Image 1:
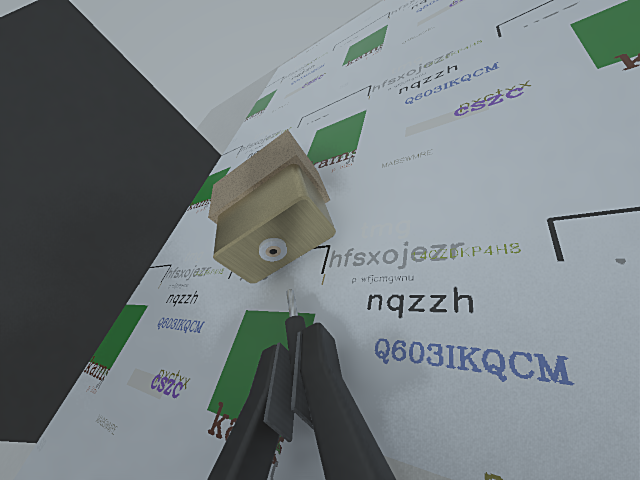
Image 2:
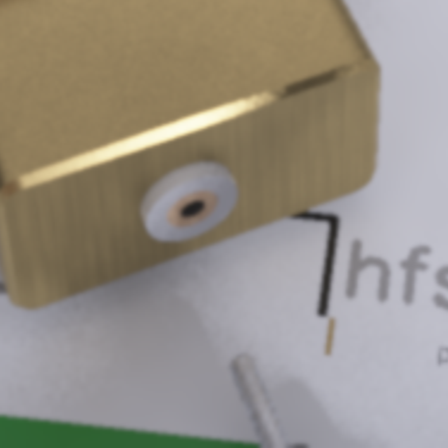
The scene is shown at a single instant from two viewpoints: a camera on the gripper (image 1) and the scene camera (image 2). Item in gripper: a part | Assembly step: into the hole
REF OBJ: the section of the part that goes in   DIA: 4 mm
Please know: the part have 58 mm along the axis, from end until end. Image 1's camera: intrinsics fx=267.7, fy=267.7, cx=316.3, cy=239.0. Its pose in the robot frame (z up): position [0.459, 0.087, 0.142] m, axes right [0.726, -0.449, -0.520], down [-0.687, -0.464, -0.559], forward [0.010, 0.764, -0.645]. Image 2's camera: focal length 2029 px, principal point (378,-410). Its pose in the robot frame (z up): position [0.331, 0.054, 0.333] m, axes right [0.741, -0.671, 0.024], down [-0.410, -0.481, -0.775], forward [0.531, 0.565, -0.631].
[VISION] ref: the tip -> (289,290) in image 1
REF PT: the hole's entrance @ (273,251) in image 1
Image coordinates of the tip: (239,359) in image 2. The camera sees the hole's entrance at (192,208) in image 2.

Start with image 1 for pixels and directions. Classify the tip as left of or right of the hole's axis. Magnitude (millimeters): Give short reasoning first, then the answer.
Tip at (289,290), hole at (273,251)
Gap along the axis ≈ 20.6 mm
Pushed straight in, it lands at (285,262)
Its miss has a component of 10.5 px right
Scale that way ≈ 1.8 px/mm
Offset = 10.5 / 1.8 = 5.8 mm
=> Right, 5.8 mm
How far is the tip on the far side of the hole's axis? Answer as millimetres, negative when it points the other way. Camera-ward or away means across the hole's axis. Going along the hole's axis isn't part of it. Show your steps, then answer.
Image 1: tip at (289,290), hole at (273,251)
Image 2: tip at (239,359), hole at (192,208)
Let g be the gap along the axis, d the offset away from image 1's camera, and s the offset to the right in image 1
s ≈ 5.8 mm
In image 1 it looks 21.2 mm out along the axis: 0.69 g + 0.72 d - 0.02 s = 21.2
In image 2 it looks -2.4 mm across the axis (right is positive): -0.68 d + 0.73 s = -2.4
Solving: g = 20.7 mm, d = 9.8 mm
=> +9.8
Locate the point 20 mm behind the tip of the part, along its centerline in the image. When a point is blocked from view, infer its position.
(295,324)
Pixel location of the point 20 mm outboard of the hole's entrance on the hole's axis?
(276,279)
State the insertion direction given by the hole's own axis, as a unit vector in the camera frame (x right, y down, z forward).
[-0.20, -0.66, 0.73]
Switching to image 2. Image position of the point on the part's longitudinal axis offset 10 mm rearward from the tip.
(263,416)
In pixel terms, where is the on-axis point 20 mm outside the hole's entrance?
(237,315)
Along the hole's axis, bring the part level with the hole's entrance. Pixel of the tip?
(193,250)
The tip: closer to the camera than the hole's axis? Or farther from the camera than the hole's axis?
Farther
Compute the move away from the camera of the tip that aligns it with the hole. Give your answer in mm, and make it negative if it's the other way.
-11.1
